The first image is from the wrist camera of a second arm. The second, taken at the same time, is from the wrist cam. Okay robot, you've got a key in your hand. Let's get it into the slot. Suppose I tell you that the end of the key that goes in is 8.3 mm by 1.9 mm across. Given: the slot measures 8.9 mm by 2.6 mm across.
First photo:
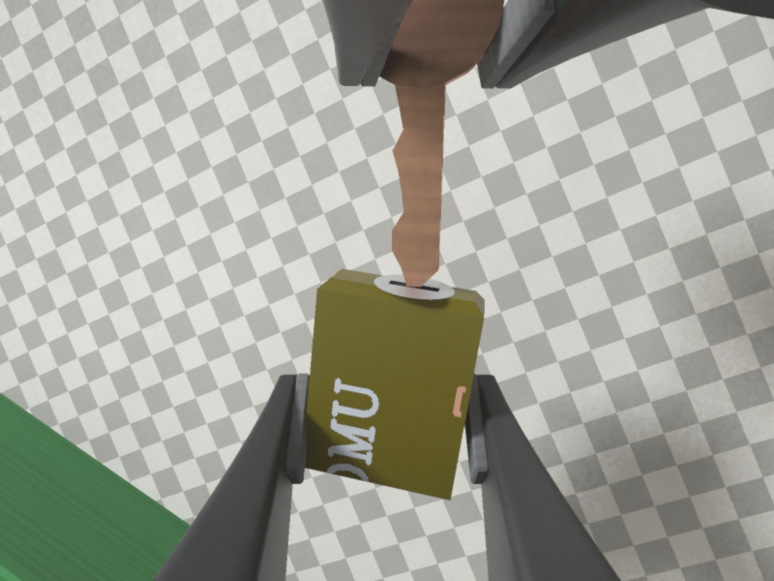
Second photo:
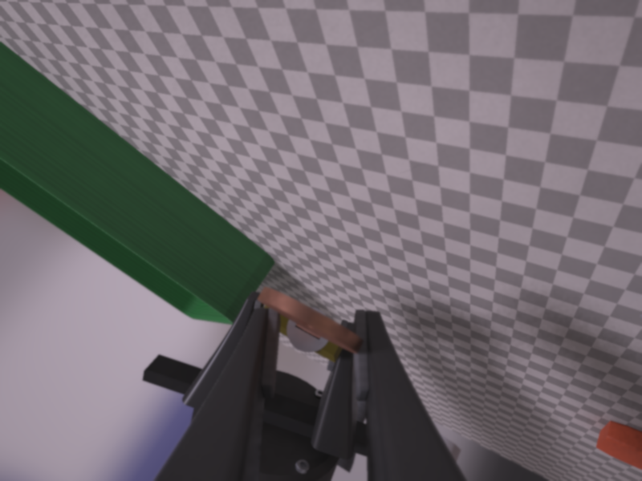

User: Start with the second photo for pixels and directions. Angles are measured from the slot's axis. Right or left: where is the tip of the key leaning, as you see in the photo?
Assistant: right
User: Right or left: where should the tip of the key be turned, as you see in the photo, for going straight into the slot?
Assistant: left
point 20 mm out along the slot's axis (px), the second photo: (316,329)
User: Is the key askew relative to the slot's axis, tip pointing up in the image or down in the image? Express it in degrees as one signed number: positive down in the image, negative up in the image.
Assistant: 3
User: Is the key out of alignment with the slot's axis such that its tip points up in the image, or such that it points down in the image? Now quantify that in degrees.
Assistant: down, 3°
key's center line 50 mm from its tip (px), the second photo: (309,318)
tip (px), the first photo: (414,285)
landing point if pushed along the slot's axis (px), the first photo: (414,286)
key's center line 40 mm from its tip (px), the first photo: (420,35)
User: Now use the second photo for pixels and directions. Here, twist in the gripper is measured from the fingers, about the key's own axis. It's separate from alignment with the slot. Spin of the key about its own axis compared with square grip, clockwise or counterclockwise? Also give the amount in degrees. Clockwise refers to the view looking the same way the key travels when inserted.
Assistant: clockwise, 27°
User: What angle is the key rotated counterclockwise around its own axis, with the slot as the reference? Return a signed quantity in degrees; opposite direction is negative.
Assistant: 0
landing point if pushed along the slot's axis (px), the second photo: (309,329)
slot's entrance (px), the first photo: (414,286)
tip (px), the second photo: (309,329)
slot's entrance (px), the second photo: (309,329)
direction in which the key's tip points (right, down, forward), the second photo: [-0.03, 0.24, 0.97]
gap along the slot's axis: 0.2 mm
